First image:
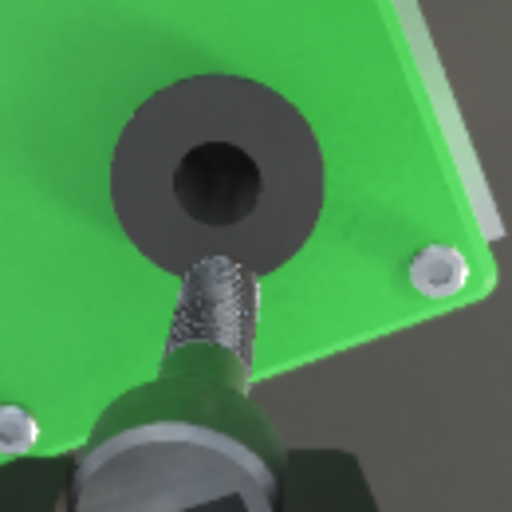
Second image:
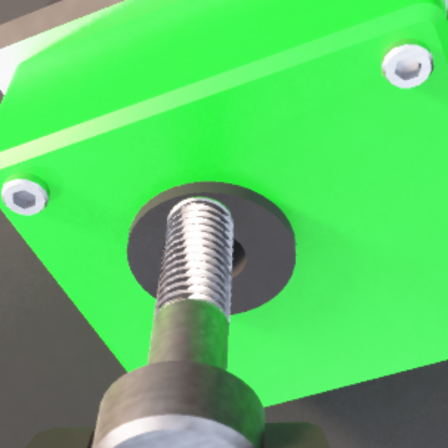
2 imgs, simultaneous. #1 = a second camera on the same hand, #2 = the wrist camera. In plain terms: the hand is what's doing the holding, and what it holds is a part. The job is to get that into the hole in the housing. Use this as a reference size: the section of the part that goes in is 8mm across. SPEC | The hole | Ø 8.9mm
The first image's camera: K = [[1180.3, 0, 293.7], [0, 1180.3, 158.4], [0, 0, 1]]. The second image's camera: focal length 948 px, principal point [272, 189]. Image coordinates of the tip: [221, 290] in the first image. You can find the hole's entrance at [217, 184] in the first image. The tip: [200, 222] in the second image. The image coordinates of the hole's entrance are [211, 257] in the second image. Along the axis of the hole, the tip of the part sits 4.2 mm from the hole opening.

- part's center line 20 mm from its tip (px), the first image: [200, 397]
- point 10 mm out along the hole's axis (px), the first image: [208, 215]
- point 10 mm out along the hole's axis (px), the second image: [207, 315]
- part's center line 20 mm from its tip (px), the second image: [189, 342]
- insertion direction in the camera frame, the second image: [0.00, -0.63, 0.78]
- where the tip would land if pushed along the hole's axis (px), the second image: [202, 199]
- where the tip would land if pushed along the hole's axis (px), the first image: [224, 275]
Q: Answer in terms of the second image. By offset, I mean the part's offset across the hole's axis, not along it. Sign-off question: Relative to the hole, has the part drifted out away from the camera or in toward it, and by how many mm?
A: In toward the camera, 9.5 mm
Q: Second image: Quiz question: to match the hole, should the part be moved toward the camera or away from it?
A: Away from it
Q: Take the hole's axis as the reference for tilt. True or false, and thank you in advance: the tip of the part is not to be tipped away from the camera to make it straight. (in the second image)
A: True
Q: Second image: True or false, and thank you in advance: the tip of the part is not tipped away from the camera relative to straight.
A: False
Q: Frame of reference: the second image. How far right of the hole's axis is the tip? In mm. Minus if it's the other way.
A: -1.7
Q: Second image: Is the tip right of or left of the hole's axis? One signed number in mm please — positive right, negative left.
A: -1.7
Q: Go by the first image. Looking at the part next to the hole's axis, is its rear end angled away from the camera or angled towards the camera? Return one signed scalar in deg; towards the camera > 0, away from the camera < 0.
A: -4
